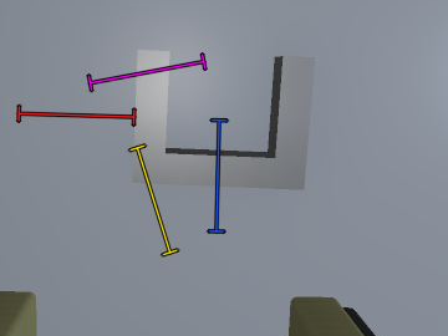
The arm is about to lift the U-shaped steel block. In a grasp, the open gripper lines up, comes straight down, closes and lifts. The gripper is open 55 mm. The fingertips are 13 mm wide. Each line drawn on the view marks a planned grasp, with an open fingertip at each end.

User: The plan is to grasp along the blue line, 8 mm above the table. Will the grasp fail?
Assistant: No.
